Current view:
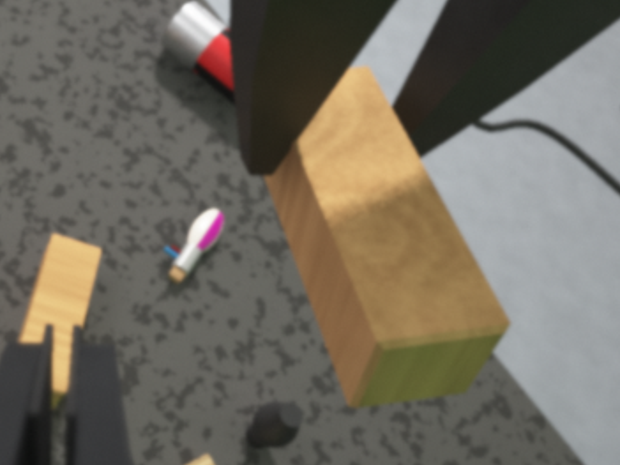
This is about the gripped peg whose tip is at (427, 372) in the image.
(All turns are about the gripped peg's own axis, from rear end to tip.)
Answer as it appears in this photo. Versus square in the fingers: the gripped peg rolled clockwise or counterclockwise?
Counterclockwise
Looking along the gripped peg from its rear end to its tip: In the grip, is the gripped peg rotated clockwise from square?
Yes
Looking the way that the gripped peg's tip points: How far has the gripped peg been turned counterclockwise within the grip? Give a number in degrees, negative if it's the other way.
-16.2
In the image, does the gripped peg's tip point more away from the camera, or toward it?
Toward
